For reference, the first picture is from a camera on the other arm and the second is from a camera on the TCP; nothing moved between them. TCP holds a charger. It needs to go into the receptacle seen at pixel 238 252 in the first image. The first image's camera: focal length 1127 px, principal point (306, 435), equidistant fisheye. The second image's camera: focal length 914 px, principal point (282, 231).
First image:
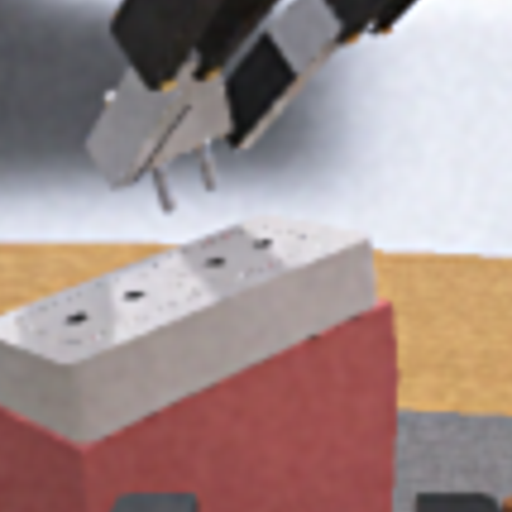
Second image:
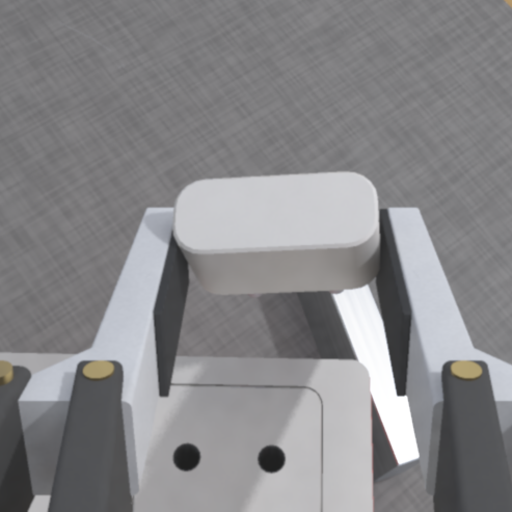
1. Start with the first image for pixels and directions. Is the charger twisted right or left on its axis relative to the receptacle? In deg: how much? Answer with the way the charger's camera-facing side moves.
Right, 1°

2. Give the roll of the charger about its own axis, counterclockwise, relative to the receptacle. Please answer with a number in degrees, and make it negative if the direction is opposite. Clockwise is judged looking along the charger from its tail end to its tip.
1

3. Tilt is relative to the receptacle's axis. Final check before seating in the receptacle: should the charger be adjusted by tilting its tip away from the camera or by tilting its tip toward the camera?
It should be adjusted by tilting its tip 4° toward the camera.

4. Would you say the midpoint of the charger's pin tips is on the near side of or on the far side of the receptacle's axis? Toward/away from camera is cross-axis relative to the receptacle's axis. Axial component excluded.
Far side

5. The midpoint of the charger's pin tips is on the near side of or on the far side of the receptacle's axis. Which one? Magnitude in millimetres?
Far side, 38.7 mm

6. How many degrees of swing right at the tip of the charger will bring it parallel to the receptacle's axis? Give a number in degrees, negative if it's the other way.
-5

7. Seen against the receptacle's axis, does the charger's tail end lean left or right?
Left
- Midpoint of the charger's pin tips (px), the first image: (191, 199)
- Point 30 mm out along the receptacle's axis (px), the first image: (225, 153)
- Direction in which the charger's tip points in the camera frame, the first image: [0.18, 0.83, 0.53]
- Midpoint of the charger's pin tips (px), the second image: (295, 288)
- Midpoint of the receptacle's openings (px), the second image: (229, 458)
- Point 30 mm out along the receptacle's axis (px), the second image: (221, 427)
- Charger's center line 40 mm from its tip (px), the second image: (274, 214)
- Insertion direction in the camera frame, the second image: [0.00, 0.42, 0.91]
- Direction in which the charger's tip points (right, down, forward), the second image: [0.11, 0.41, 0.90]
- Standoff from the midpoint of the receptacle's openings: 8.0 mm
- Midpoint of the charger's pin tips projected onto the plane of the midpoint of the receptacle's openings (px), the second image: (295, 300)
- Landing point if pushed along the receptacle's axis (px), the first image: (194, 222)
